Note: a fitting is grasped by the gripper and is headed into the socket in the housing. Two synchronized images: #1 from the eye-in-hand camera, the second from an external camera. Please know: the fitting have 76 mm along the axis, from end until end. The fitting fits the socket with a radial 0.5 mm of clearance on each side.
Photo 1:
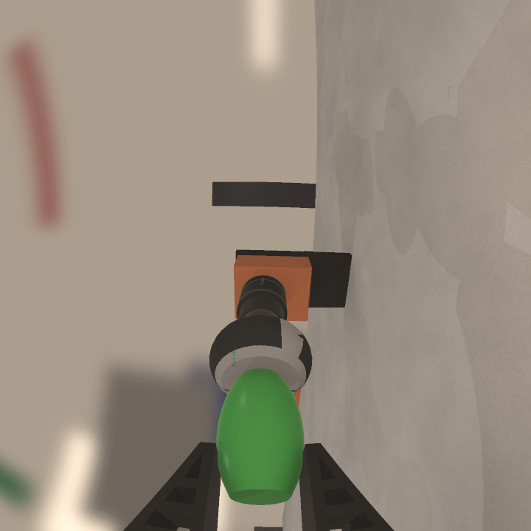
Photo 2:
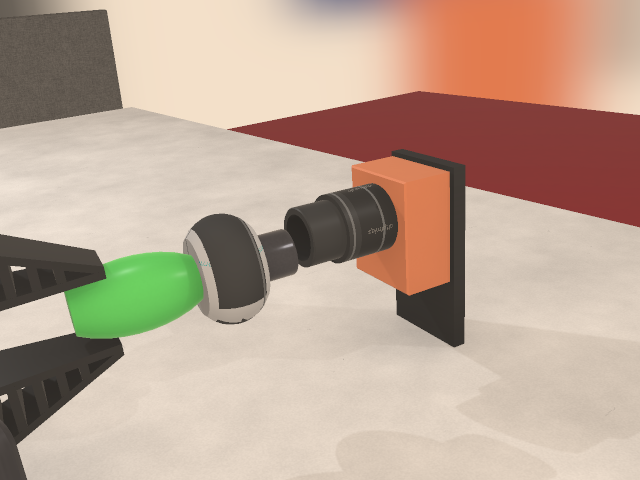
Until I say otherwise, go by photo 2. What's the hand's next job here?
Swing the fitting's back end 6° toward the camera, pivoting on its tip. Shift the fitting 3.8 mm up in the image and 7.7 mm away from the camera. Then slide it straight in.
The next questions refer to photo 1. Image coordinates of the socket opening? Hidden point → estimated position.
(260, 328)
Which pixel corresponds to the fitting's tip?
(260, 323)
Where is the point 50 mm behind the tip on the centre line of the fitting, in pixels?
(260, 419)
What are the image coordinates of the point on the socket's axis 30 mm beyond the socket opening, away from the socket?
(256, 369)
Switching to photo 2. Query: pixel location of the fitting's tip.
(288, 251)
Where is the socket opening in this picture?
(298, 237)
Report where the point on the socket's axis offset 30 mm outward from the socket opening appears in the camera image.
(224, 257)
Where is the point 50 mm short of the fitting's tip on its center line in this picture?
(151, 289)
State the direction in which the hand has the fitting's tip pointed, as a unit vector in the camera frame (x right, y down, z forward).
[0.89, -0.25, 0.38]
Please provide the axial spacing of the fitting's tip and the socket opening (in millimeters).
8.9 mm
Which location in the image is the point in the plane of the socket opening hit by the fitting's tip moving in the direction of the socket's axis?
(310, 245)
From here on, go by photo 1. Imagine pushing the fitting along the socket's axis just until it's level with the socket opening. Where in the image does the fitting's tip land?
(261, 313)
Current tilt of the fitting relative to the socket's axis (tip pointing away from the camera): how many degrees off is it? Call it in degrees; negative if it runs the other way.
-5
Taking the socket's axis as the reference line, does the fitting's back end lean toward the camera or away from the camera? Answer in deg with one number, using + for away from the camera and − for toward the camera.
5
